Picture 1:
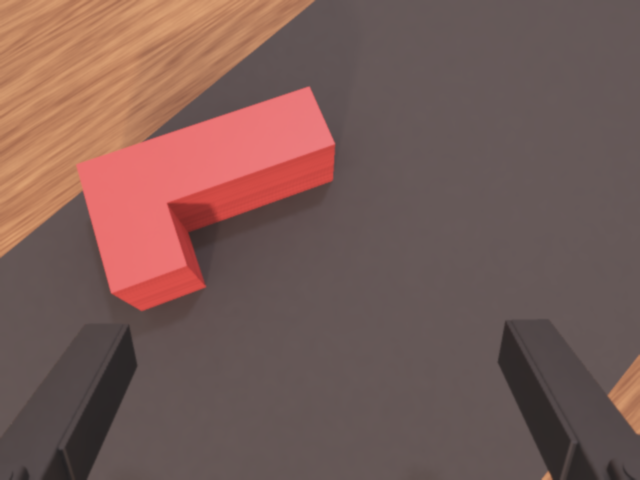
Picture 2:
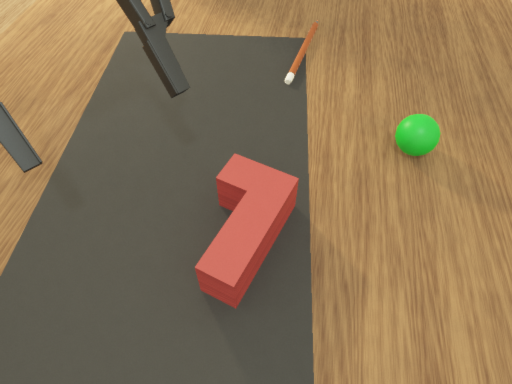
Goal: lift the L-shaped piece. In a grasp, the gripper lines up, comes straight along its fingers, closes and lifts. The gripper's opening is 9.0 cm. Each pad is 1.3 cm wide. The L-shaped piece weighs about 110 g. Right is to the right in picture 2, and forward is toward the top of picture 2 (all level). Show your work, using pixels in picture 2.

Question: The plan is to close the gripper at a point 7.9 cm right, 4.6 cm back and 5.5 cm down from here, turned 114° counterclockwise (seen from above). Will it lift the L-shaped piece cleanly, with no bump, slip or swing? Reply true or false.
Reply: Open fingertips: (183, 214) and (306, 263)
Their height above the table: 3.4 cm
Way in: clear.
The fingers overlap it by 0.6 cm from their tips.
Width at the pads: 2.7 cm
Once gripped, the pads press on it head-on.
Weight: about 110 g
Center of mass: (249, 221)
The pads can hold that.
Answer: true
